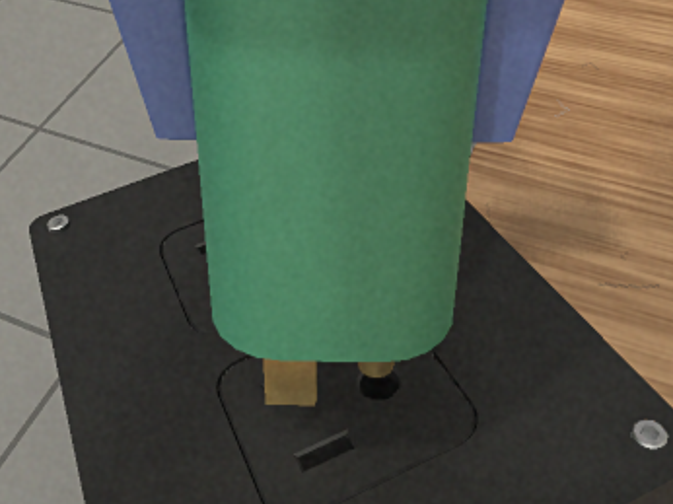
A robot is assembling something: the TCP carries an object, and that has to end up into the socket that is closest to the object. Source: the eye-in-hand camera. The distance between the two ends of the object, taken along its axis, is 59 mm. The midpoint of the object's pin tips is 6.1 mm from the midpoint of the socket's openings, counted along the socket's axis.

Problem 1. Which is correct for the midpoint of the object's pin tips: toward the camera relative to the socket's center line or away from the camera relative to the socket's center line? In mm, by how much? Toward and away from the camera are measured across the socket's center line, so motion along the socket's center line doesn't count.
1 mm away

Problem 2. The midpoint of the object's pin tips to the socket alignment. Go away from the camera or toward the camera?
Toward

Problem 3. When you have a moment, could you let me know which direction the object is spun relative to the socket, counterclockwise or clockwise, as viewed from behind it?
Clockwise

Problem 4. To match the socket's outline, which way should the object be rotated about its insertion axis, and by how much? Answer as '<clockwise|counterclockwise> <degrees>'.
counterclockwise 24

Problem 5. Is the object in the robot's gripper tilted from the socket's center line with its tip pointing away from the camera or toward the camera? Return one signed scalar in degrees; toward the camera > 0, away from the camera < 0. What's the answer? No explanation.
3

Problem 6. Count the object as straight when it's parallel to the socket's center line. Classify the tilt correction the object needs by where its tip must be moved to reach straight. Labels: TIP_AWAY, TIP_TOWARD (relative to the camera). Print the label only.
TIP_AWAY

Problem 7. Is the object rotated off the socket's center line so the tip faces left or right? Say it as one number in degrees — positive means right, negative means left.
-9

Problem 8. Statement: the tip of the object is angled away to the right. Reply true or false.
false

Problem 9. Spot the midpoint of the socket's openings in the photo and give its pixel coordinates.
(341,398)

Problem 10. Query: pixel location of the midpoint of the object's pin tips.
(331,366)

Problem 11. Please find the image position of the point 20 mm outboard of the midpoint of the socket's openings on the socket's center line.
(320,295)

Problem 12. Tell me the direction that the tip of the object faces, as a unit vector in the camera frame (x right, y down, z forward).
[0.00, 0.86, 0.51]

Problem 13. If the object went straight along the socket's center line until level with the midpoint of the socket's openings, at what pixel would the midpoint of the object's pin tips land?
(337,395)
